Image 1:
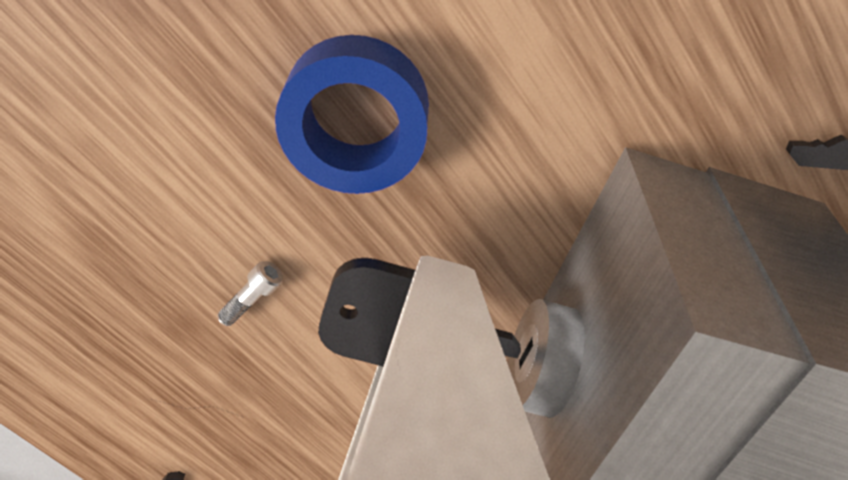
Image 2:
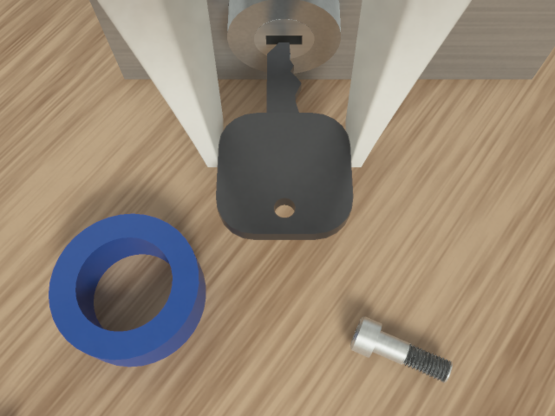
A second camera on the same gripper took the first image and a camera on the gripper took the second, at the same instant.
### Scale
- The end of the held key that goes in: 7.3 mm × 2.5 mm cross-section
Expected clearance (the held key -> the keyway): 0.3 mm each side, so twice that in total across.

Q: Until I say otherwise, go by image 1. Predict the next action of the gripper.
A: It's lined up and straight, so push it straight in.
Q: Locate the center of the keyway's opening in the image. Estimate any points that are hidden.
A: [526, 353]
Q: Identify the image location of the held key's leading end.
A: [518, 351]
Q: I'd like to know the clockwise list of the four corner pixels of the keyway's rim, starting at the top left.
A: [532, 335], [533, 345], [519, 370], [518, 360]
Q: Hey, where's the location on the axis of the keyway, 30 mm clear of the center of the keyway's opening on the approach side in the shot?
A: [397, 319]
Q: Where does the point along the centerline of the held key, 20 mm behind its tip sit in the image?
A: [433, 329]
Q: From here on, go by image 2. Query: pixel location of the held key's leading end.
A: [284, 46]
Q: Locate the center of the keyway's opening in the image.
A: [284, 39]
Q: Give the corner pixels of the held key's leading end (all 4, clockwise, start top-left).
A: [279, 42], [289, 42], [289, 49], [279, 49]
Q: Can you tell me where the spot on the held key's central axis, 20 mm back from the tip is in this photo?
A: [284, 125]
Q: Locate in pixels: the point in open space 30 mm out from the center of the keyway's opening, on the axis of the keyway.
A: [284, 161]
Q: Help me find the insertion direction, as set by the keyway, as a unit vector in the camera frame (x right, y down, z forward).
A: [0.00, -0.92, 0.39]
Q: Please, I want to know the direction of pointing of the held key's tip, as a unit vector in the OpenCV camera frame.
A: [0.00, -0.92, 0.39]
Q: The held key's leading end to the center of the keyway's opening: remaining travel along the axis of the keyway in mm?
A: 1.7 mm
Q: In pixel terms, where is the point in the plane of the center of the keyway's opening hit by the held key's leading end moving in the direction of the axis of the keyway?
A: [284, 39]
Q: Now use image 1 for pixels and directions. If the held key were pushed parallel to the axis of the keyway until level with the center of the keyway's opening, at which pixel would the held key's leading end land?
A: [526, 353]
